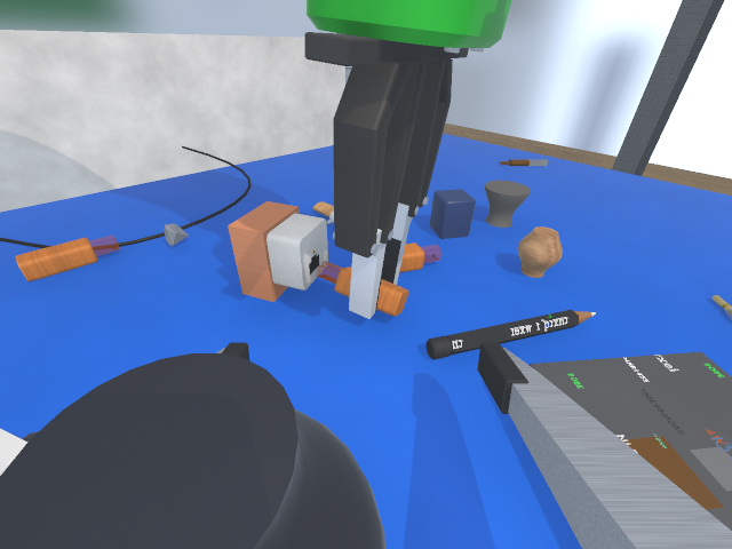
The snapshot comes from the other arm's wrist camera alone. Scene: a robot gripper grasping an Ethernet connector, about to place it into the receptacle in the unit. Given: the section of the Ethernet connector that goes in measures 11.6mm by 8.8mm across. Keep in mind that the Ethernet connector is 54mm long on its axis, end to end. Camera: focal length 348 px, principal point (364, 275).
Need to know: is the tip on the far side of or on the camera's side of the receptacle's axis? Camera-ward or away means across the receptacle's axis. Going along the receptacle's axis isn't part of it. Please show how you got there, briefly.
Tip at (321, 269), receptacle at (314, 264)
Gap along the axis ≈ 3.5 mm
Pushed straight in, it lands at (316, 268)
Its miss has a component of 3.0 px away from the camera
Scale that way ≈ 0.68 px/mm
Offset = 3.0 / 0.68 = 4.4 mm
=> far side
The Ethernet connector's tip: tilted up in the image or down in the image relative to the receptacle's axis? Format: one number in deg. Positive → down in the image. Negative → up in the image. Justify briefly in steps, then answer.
Tip at (321, 269)
50 mm back along its center line: (395, 300)
If it were straight, that would be at (400, 287)
The difference has a component of 13.5 px down in the image
At about 1.76 px/mm, that's 13.5 / 1.76 = 7.7 mm
Its rear end leans asin(7.7 / 50) = 9° that way, so its tip points up in the image
=> -9
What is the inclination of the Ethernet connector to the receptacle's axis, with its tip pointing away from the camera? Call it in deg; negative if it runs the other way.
+3
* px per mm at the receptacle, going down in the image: 1.7
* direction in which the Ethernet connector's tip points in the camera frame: [-0.88, -0.35, 0.33]
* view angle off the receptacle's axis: 66°
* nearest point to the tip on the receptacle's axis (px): (319, 265)
